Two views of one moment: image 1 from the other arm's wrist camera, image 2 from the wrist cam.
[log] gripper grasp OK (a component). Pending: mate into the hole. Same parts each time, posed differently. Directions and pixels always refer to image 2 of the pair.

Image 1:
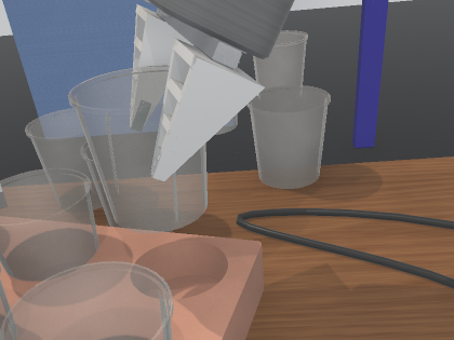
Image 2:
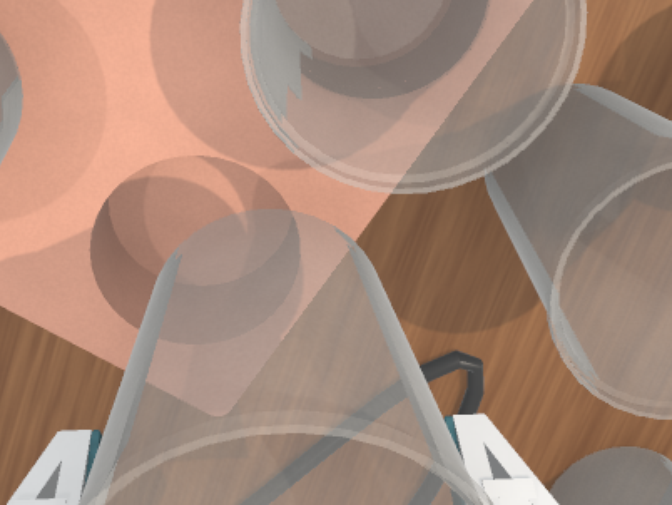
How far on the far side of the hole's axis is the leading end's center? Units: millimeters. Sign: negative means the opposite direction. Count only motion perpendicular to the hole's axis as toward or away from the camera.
-2.8
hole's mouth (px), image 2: (195, 253)
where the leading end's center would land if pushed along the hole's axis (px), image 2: (264, 243)

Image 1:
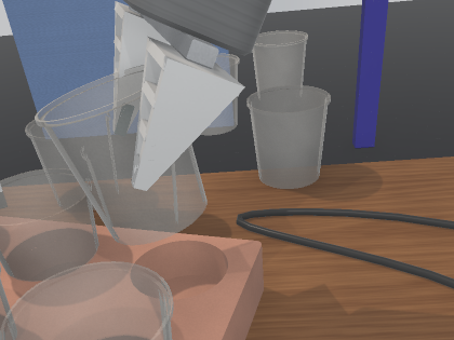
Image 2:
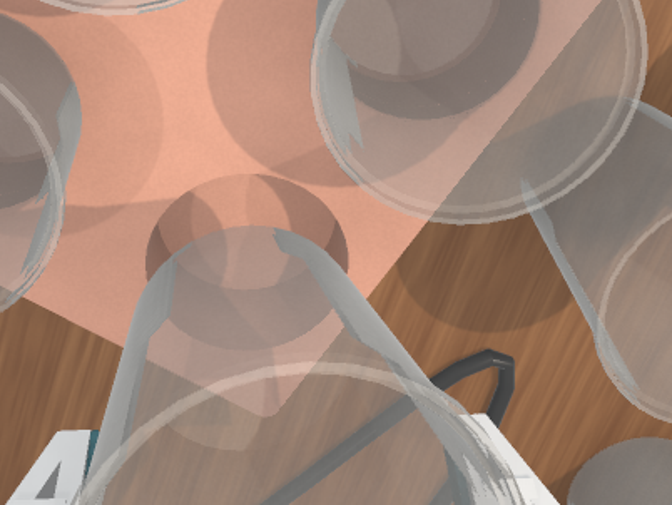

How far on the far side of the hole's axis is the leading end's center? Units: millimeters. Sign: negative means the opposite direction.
-4.7
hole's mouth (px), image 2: (247, 265)
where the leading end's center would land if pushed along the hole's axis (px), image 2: (246, 247)

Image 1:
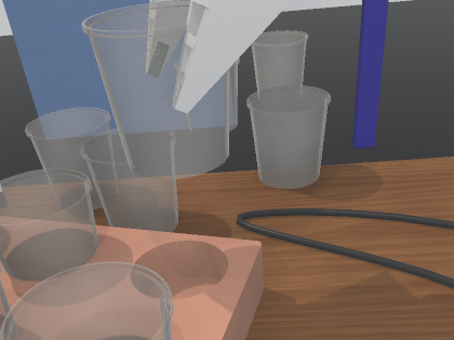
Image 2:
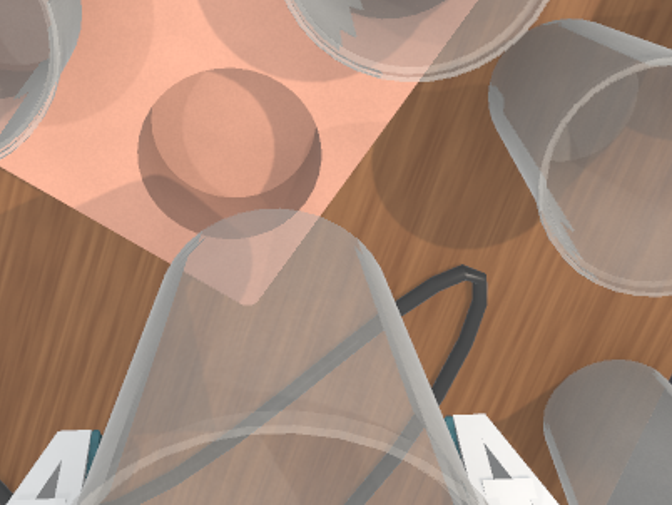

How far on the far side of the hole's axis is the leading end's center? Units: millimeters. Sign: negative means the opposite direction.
8.7
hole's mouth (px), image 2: (229, 155)
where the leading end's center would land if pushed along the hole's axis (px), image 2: (272, 189)

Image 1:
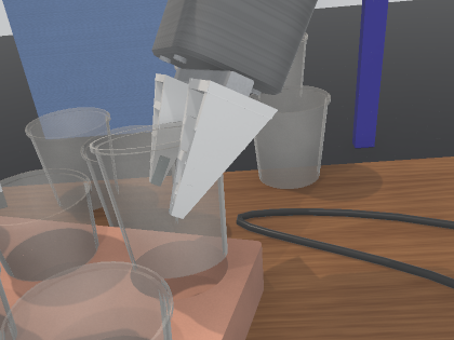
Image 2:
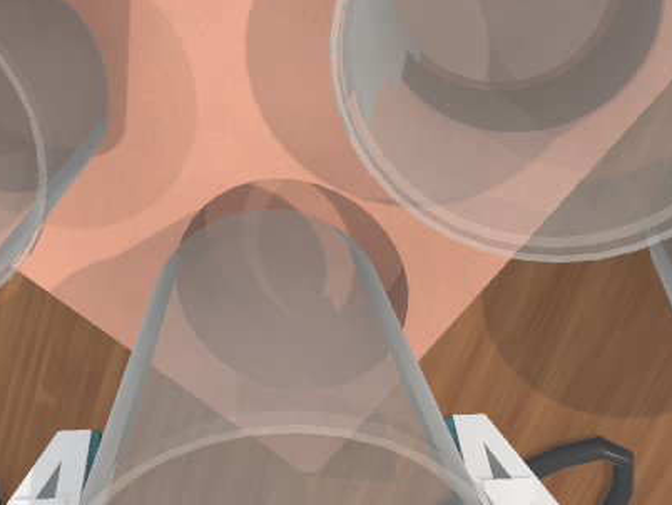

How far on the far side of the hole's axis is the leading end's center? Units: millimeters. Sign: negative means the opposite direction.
1.7
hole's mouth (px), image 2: (288, 288)
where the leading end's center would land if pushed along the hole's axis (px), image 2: (274, 291)

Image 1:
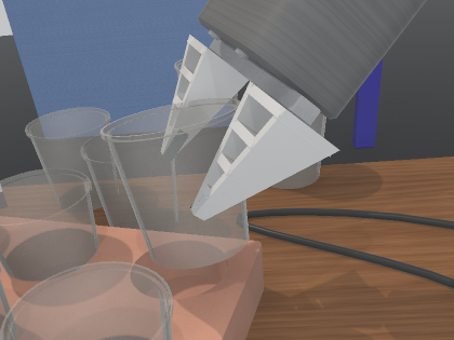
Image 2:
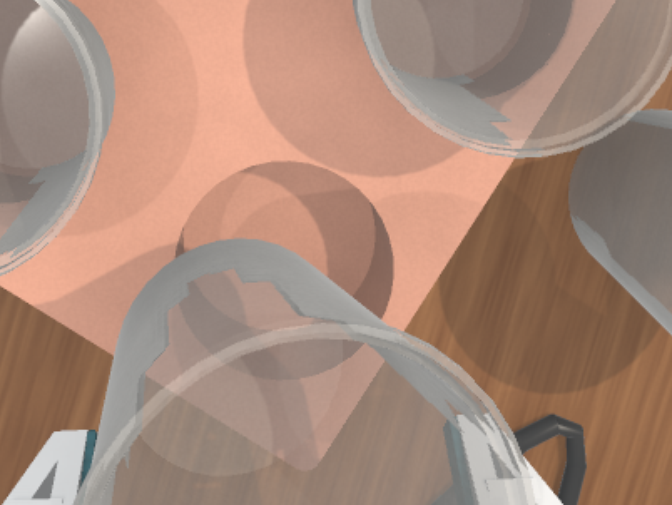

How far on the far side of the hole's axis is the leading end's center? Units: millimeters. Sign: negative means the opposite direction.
9.2
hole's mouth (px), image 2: (284, 270)
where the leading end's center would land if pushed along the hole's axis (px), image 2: (235, 316)

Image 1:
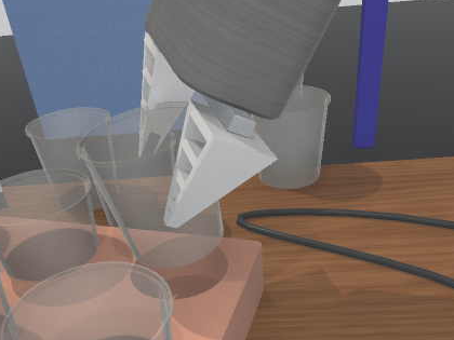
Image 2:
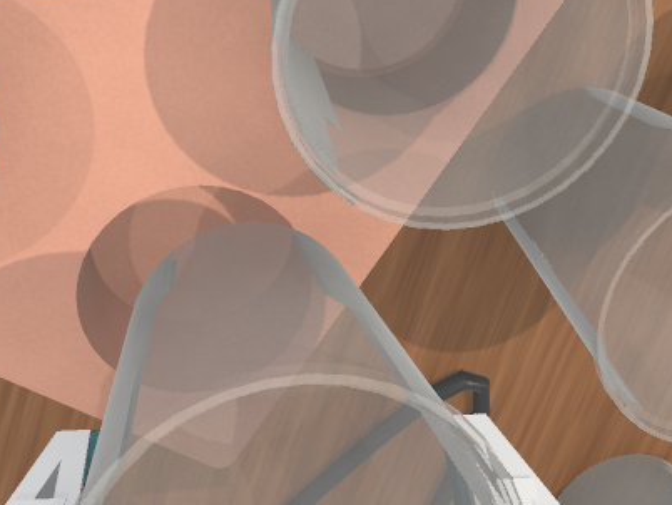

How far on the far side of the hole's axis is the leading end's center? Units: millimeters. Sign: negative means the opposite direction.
3.6
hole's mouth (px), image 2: (196, 292)
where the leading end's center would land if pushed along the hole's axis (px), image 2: (242, 302)
